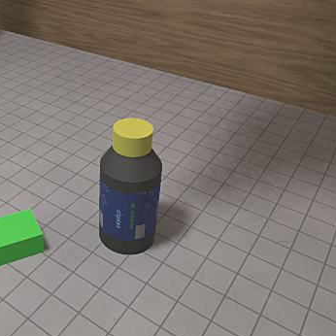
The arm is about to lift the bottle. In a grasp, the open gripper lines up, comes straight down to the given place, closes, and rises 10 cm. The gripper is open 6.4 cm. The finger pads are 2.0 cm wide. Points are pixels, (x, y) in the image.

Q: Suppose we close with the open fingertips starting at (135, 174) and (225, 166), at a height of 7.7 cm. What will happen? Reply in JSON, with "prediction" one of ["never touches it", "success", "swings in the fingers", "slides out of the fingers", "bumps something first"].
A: {"prediction": "bumps something first"}
